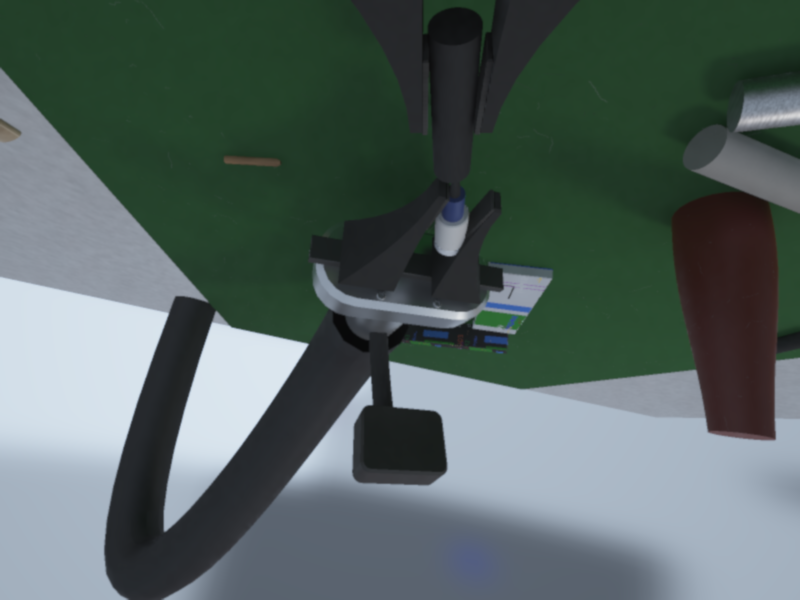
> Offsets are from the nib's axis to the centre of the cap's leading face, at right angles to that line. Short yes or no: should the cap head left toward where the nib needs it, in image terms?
No
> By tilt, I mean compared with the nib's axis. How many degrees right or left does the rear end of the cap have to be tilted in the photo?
2° right.
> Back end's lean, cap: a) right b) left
b
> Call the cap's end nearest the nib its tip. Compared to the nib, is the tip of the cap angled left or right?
Right.
